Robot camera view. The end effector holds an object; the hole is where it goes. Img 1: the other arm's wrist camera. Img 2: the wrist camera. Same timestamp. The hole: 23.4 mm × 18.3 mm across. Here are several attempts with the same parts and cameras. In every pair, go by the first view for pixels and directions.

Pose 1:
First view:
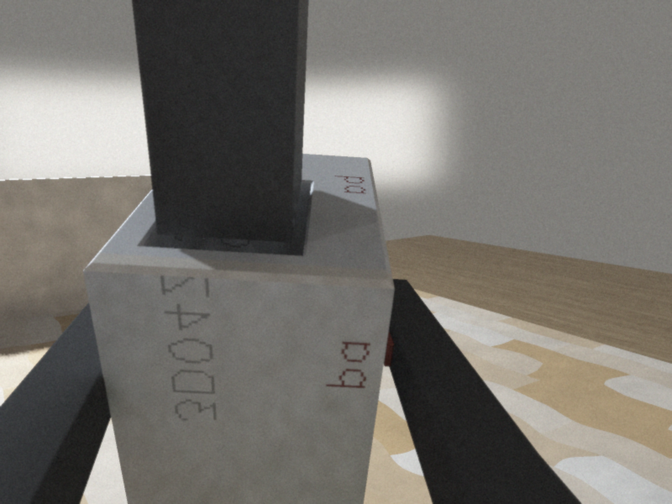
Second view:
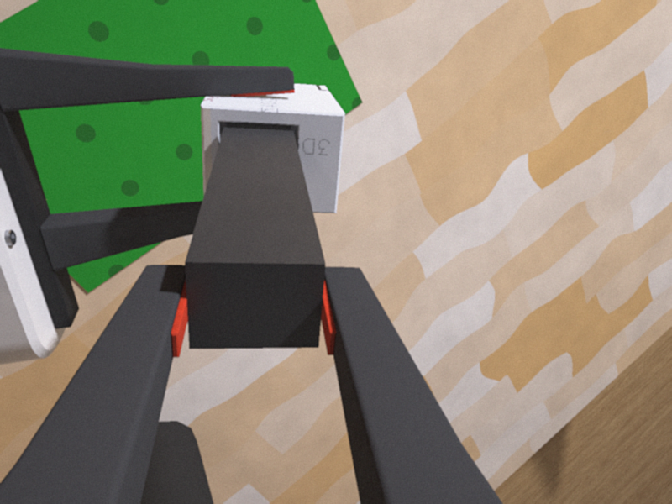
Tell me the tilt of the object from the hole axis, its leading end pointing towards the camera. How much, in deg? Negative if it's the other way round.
0
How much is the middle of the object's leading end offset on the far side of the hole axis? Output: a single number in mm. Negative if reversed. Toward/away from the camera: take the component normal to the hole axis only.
0.0
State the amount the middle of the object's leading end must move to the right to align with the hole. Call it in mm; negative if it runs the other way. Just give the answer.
0.0

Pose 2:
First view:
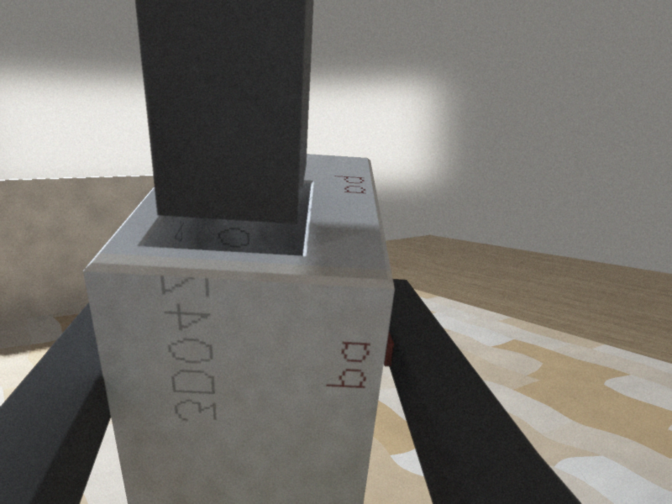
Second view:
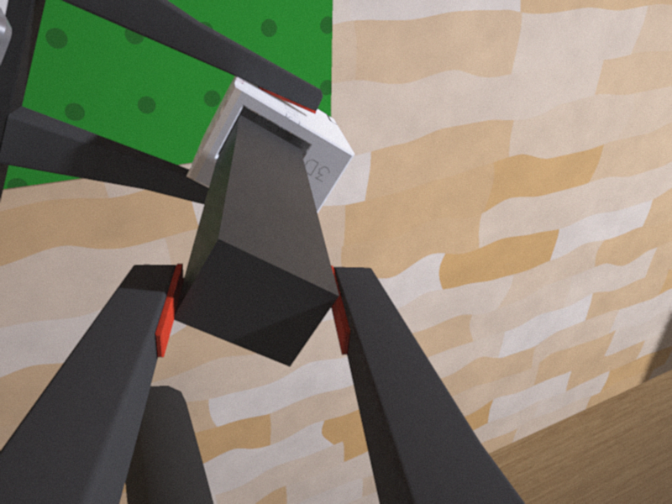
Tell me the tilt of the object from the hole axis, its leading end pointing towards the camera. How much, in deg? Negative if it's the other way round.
0
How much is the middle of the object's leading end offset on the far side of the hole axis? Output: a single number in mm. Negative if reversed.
-1.3
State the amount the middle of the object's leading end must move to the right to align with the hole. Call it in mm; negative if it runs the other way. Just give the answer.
-0.4

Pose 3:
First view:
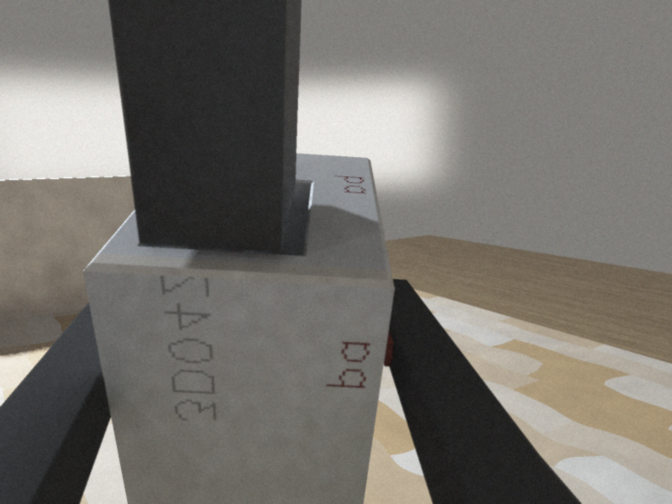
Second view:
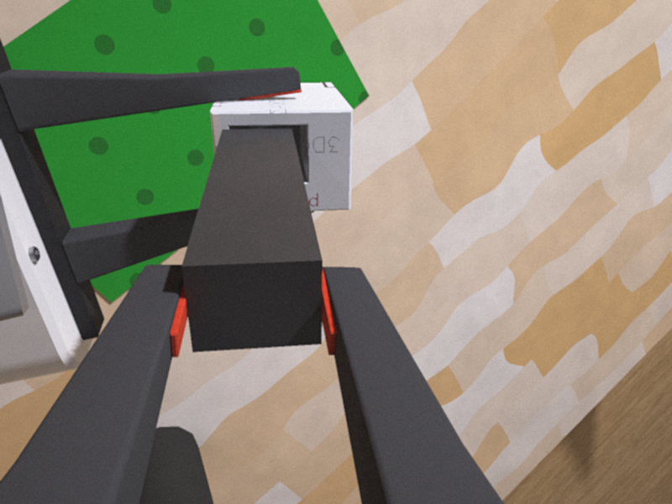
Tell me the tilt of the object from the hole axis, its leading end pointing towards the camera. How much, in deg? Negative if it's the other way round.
0
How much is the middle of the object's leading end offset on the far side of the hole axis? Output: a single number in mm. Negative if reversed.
-3.2
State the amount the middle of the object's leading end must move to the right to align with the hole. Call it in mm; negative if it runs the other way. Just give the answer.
1.4

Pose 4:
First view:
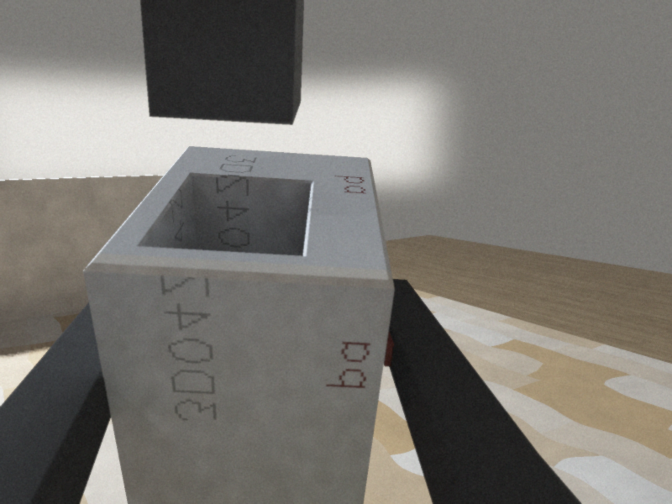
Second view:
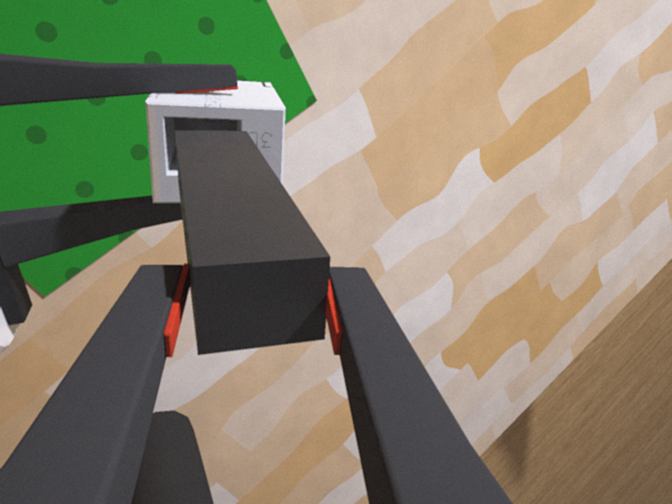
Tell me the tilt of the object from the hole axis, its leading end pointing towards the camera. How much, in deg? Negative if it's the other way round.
6
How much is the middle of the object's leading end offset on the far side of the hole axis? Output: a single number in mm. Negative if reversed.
2.8
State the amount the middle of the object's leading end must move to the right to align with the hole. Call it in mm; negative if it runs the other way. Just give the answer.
0.1
